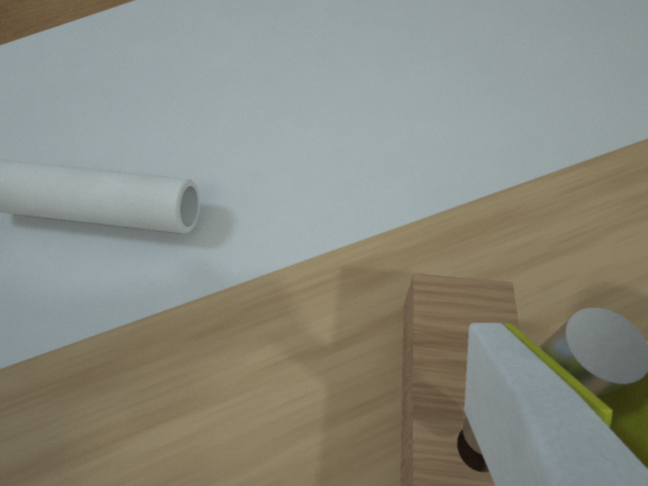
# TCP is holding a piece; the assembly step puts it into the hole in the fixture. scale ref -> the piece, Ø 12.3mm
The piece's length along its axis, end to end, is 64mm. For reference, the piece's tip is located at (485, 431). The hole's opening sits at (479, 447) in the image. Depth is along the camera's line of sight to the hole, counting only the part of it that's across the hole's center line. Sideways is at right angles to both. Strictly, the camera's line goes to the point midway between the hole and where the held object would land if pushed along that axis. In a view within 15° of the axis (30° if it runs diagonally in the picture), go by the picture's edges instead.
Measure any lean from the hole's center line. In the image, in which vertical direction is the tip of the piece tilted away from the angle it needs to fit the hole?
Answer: Down
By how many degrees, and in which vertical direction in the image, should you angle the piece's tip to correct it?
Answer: 1.6° up
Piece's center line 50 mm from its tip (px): (565, 373)
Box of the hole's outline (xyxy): [456, 423, 502, 472]
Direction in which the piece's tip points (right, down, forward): [0.00, 0.57, 0.82]
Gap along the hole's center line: 9.4 mm
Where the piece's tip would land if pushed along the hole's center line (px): (475, 437)
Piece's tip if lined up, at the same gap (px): (489, 442)
